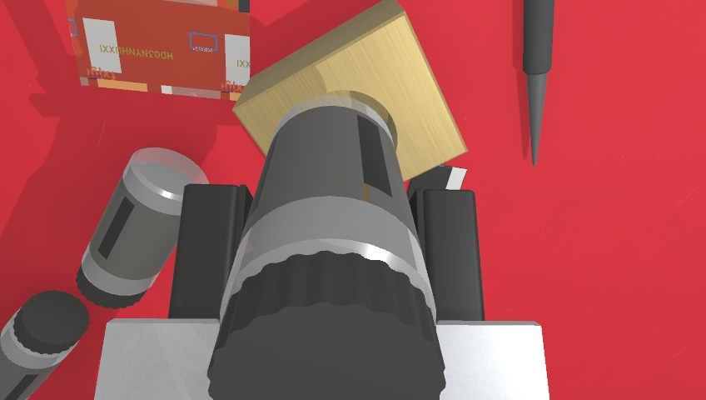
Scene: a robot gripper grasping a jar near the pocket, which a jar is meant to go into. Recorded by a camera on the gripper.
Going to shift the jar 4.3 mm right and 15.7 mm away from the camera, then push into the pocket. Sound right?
Yes. It's already straight, so go ahead.

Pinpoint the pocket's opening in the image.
[343, 142]

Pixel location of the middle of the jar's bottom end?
[332, 152]

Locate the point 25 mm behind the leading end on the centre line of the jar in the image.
[332, 188]

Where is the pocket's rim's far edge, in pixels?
[343, 189]

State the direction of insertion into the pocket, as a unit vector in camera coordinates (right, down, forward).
[-0.03, -0.52, 0.86]

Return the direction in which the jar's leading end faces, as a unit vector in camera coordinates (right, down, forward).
[-0.03, -0.52, 0.86]

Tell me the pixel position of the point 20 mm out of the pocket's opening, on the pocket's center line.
[344, 163]

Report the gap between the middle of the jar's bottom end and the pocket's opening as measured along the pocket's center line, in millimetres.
43.0 mm

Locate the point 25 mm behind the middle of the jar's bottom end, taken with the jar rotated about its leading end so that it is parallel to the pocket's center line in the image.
[332, 188]

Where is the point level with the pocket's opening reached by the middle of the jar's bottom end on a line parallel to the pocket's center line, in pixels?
[333, 108]
